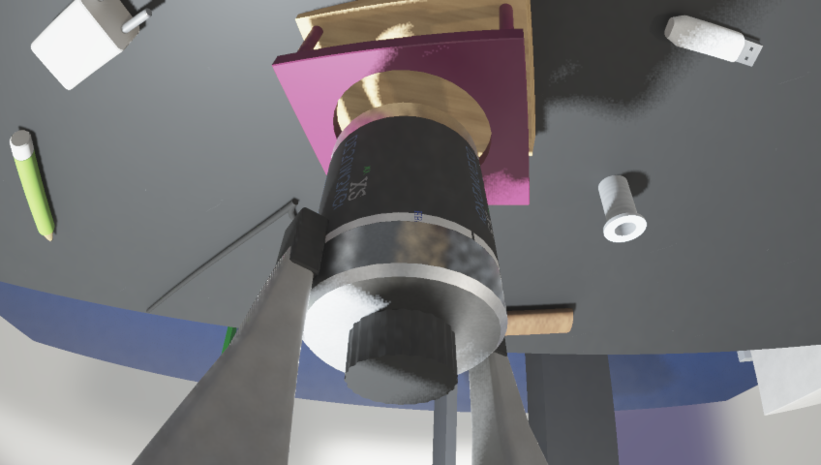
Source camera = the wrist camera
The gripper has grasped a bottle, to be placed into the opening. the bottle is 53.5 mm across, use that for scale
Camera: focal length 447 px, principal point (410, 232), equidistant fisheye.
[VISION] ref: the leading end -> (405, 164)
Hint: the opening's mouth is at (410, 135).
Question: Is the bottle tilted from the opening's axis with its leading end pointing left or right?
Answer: Left
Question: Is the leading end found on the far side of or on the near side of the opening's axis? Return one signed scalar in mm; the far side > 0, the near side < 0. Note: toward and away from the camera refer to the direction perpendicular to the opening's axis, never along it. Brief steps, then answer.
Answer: Leading end at (405, 164), opening at (410, 135)
Gap along the axis ≈ 7.7 mm
Pushed straight in, it lands at (408, 149)
Its miss has a component of 14.1 px to the far side
Scale that way ≈ 1.89 px/mm
Offset = 14.1 / 1.89 = 7.5 mm
=> 7.5
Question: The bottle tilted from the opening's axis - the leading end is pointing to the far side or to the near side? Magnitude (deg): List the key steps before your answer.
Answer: If it were straight, the bottle would be seen about 48° from end-on
It's seen about 36° from end-on
Its back end leans 48 - 36 = 12° to the near side, so its leading end points to the far side
=> Far side, 12 degrees
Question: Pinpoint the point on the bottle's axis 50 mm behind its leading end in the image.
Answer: (403, 268)
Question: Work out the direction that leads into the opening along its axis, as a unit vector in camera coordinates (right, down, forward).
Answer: [0.15, -0.82, 0.56]
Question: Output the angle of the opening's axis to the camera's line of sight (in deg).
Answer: 44 degrees
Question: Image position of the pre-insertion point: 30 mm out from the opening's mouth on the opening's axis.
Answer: (396, 199)
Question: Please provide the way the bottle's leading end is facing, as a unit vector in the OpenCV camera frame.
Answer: [0.00, -0.70, 0.72]
